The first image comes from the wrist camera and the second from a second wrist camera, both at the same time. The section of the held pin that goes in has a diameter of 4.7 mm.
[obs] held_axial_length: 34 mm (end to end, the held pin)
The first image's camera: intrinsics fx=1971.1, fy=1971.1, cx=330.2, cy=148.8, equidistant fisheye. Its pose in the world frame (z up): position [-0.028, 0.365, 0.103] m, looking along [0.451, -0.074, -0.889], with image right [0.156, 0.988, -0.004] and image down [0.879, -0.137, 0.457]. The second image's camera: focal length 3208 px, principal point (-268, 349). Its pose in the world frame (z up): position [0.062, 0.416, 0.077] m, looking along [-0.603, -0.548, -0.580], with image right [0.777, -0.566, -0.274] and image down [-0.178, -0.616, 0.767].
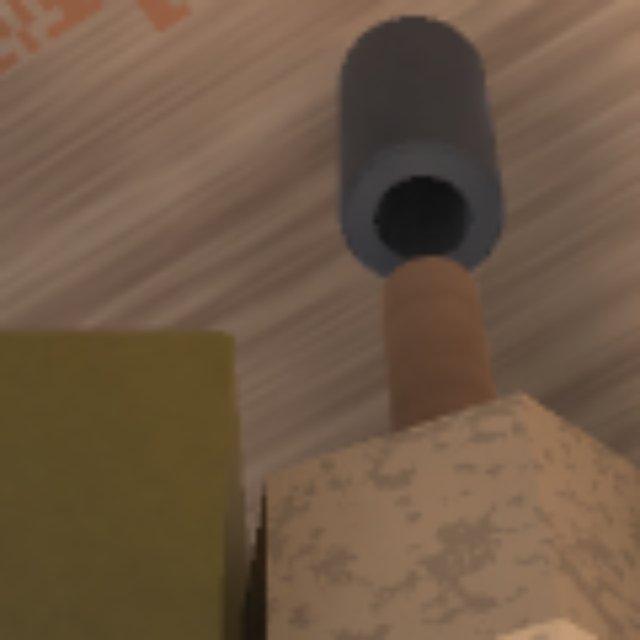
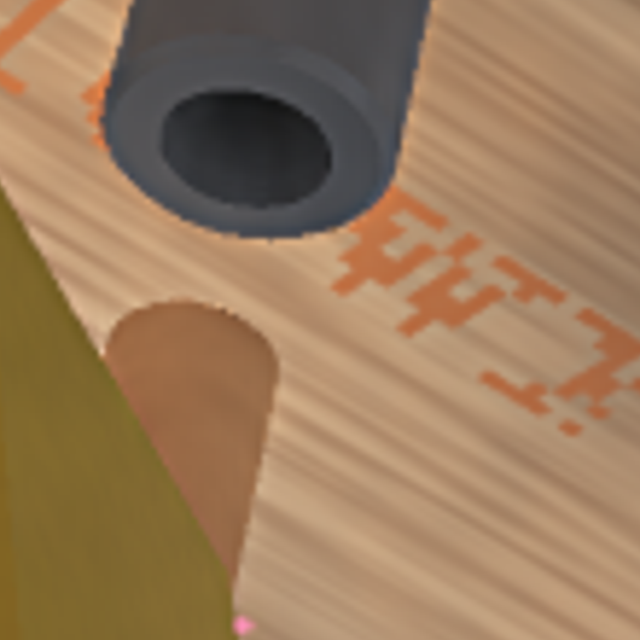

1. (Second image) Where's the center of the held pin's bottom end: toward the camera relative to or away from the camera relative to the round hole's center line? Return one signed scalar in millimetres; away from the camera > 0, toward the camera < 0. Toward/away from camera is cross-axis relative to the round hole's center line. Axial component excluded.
0.0
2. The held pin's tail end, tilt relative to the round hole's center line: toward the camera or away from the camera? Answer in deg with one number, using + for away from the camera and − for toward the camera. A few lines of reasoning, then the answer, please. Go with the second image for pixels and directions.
If it were straight, the held pin would be seen about 52° from end-on
It's seen about 50° from end-on
Its tail end leans 52 - 50 = 2° toward the camera, so its leading end points away from the camera
Answer: -2
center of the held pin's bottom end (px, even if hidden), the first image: (428, 293)
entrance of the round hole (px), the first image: (422, 218)
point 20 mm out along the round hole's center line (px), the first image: (440, 452)
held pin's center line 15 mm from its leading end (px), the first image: (454, 492)
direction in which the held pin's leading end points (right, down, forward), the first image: [-0.03, -0.48, 0.88]
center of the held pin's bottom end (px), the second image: (195, 347)
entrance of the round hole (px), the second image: (244, 149)
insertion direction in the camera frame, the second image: [0.27, -0.77, 0.58]
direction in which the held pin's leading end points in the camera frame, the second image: [0.26, -0.74, 0.62]
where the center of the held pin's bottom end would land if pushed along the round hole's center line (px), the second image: (244, 149)
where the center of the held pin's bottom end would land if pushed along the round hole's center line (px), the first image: (422, 218)
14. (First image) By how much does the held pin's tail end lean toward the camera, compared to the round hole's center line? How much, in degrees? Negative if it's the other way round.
-2
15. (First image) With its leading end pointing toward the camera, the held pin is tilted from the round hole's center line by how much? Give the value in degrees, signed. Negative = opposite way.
2
